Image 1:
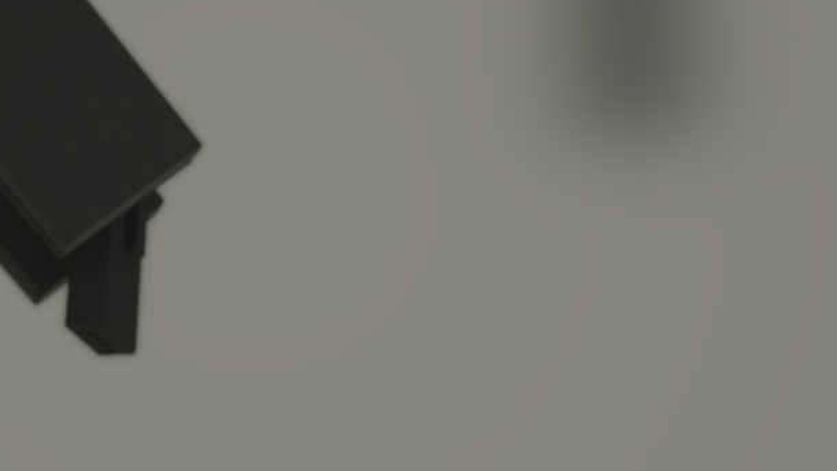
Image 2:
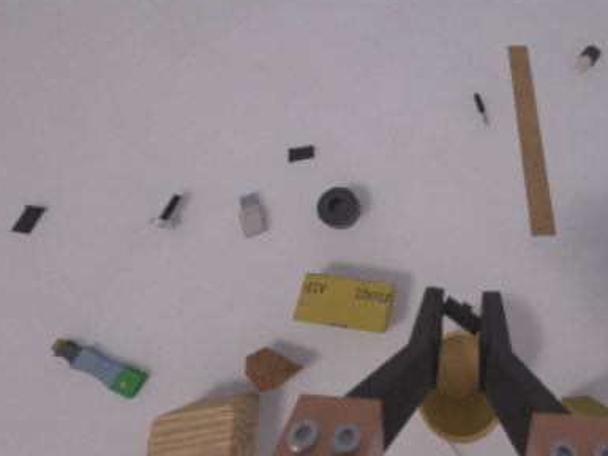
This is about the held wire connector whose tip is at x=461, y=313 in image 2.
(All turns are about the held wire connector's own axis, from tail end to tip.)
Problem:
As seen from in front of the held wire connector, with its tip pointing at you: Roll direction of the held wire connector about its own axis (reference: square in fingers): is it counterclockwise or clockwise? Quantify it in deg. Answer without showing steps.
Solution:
Counterclockwise, 29°

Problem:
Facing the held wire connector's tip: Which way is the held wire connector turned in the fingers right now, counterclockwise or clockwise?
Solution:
Counterclockwise

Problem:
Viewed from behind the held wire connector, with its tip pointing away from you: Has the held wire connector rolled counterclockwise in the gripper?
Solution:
No
